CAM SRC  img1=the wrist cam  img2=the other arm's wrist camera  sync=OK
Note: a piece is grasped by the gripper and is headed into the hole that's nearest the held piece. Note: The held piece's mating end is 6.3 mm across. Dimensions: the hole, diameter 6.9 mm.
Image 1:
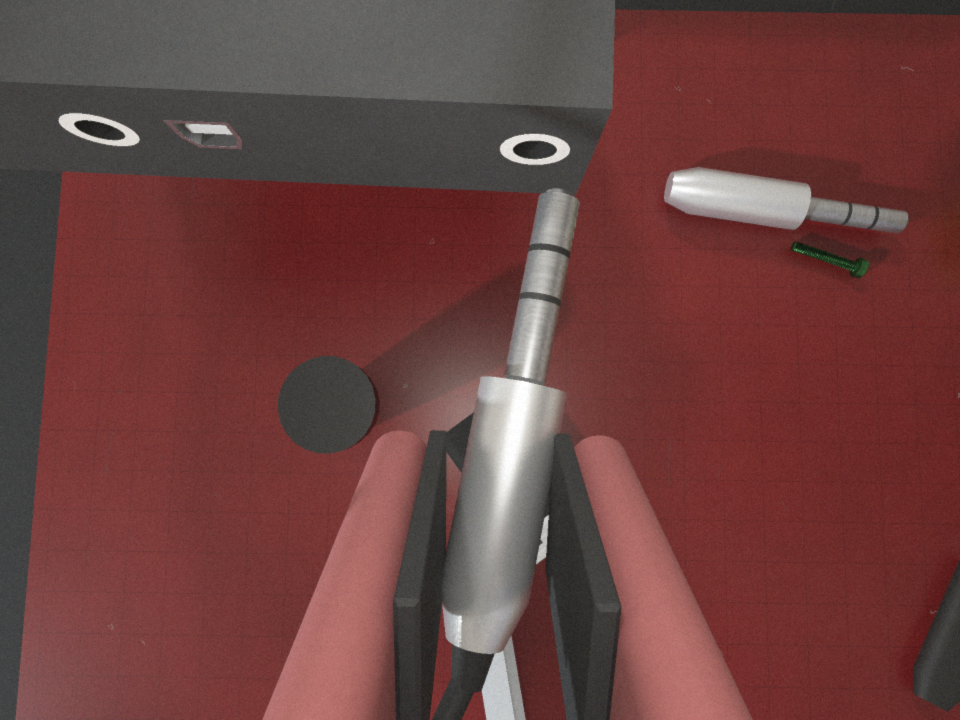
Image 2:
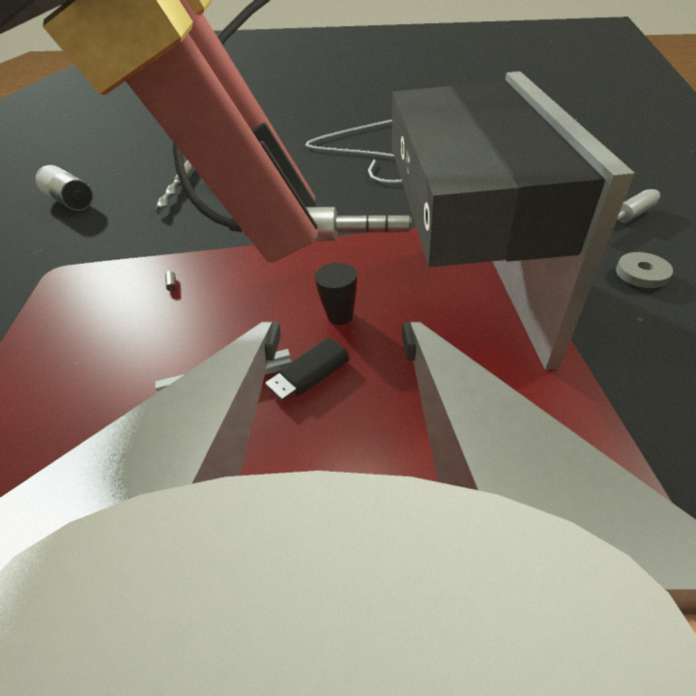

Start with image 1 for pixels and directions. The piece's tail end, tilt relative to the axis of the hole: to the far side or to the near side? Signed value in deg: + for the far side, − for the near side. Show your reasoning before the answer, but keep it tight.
If it were straight, the piece would be seen about 69° from end-on
It's seen about 68° from end-on
Its tail end leans 69 - 68 = 1° to the near side, so its tip points to the far side
Answer: -1
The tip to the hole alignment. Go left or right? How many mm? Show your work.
Tip at (560, 194), hole at (534, 150)
Gap along the axis ≈ 6.9 mm
Pushed straight in, it lands at (561, 151)
Its miss has a component of 27.1 px right
Scale that way ≈ 6.49 px/mm
Offset = 27.1 / 6.49 = 4.2 mm
Answer: 4.2 mm left
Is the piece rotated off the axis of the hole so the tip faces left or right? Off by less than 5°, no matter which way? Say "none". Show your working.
Tip at (560, 194)
50 mm back along its center line: (498, 520)
If it were straight, that would be at (548, 526)
The difference has a component of 50.9 px left
At about 6.89 px/mm, that's 50.9 / 6.89 = 7.4 mm
Its tail end leans asin(7.4 / 50) = 9° that way, so its tip points right
Answer: right
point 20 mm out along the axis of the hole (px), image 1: (529, 276)
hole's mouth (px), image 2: (426, 216)
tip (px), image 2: (411, 223)
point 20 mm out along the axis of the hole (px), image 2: (376, 221)
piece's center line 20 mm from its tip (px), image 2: (360, 224)
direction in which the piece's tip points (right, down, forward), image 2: [0.99, 0.02, -0.11]
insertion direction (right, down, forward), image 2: [1.00, -0.09, -0.01]
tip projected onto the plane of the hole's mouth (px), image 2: (428, 222)
